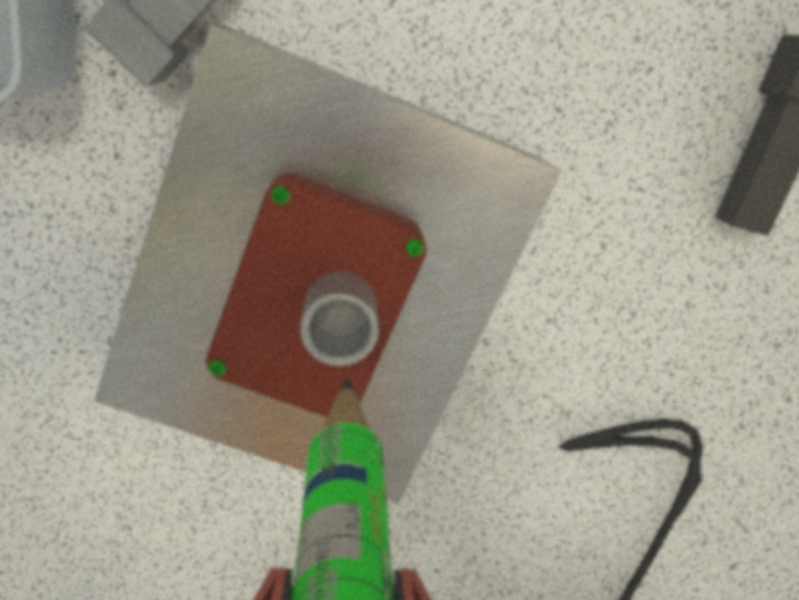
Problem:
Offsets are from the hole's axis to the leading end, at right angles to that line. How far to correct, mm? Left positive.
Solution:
3.1 mm
